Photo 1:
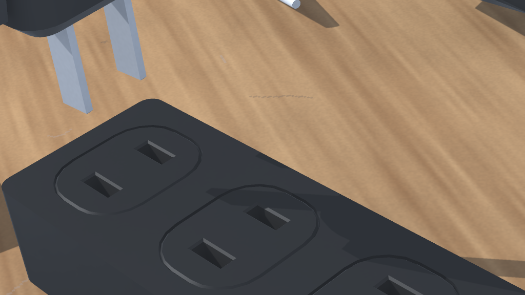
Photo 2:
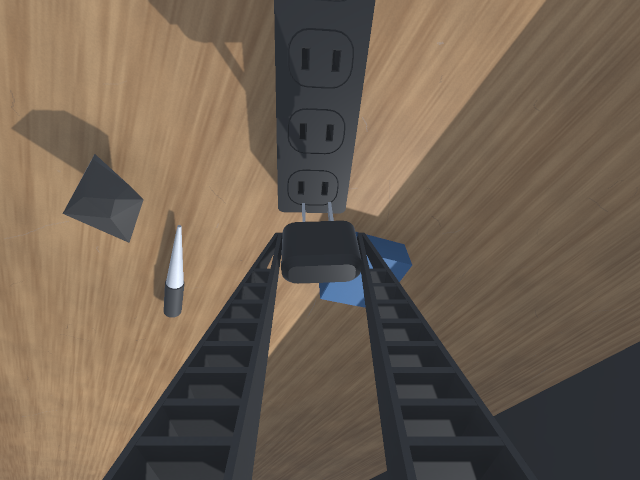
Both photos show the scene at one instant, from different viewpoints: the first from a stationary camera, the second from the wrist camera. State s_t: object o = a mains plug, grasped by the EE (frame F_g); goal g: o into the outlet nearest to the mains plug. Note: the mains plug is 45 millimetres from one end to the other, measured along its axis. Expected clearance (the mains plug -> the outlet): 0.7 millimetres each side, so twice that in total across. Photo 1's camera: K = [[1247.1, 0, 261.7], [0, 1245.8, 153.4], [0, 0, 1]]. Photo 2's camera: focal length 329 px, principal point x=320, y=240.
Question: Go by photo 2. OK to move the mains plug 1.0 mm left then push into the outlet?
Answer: No. Roll the mains plug 4° clockwise, as seen from its back end. Then make that move, and guide it straight in.
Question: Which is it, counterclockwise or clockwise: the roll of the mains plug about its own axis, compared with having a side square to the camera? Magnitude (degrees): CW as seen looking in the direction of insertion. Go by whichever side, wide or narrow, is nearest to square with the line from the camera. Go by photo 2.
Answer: 4° clockwise
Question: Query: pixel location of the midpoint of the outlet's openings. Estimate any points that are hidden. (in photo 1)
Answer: x=128, y=168
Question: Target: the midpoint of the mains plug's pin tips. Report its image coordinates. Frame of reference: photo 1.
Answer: x=105, y=91
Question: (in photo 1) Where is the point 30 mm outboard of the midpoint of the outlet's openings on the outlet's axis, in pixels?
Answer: x=97, y=28
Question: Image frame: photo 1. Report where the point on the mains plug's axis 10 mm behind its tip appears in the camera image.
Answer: x=94, y=42
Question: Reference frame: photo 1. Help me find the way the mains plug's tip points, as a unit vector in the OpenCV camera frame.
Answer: [0.12, 0.81, 0.58]
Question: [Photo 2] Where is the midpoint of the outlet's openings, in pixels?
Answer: x=312, y=188
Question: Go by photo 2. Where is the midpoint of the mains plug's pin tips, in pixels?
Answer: x=316, y=207
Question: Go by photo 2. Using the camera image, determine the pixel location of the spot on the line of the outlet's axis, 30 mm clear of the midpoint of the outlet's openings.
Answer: x=315, y=222
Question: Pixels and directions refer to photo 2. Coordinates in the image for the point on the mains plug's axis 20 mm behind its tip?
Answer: x=318, y=233
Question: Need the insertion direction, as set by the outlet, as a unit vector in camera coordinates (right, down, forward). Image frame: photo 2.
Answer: [-0.06, -0.65, 0.76]
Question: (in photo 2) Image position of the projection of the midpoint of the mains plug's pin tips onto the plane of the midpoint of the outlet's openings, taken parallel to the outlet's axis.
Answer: x=314, y=188
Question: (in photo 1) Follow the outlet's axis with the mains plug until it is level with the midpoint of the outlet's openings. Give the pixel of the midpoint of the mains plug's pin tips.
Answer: x=123, y=170
